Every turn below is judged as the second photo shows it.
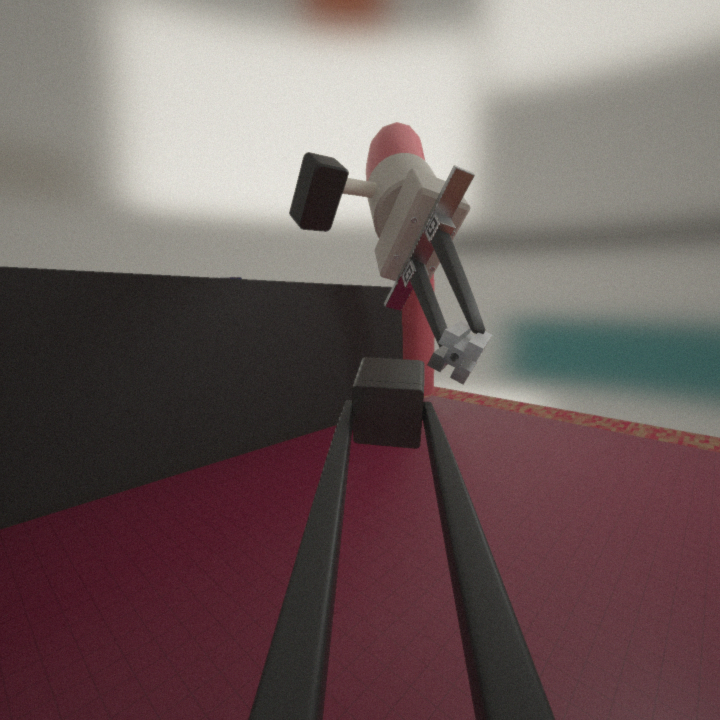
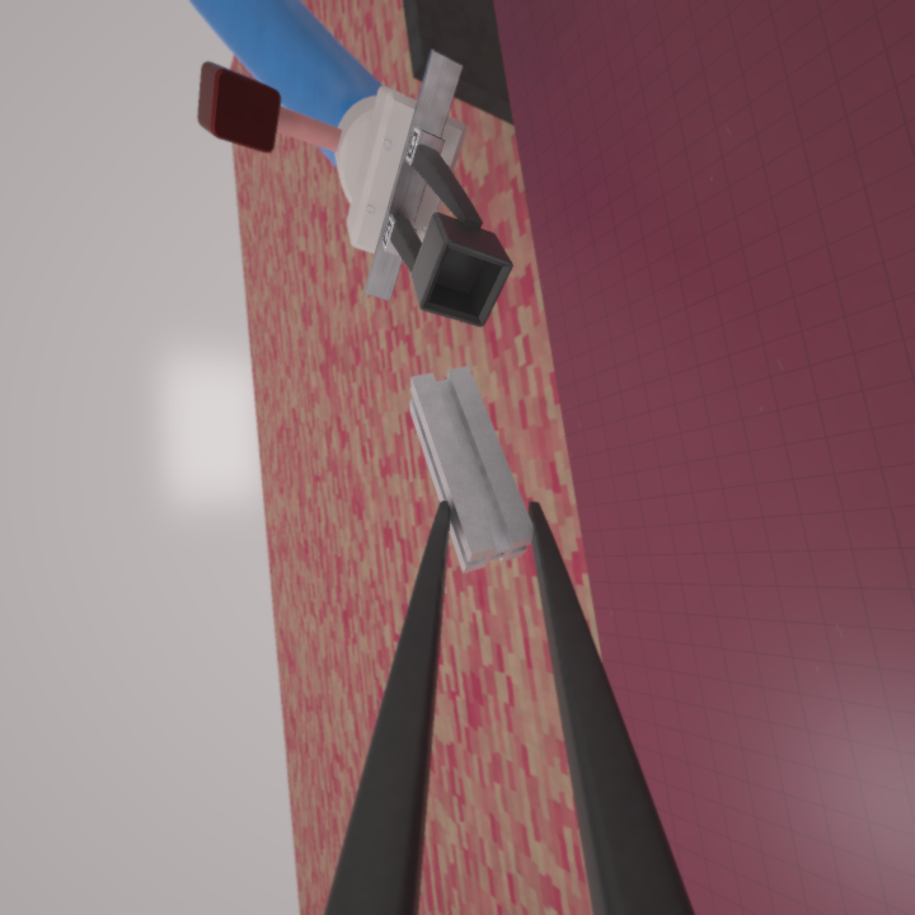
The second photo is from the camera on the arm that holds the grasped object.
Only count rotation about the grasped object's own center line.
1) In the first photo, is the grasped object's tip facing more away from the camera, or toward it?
toward
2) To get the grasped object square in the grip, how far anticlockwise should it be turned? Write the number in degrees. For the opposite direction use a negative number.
8
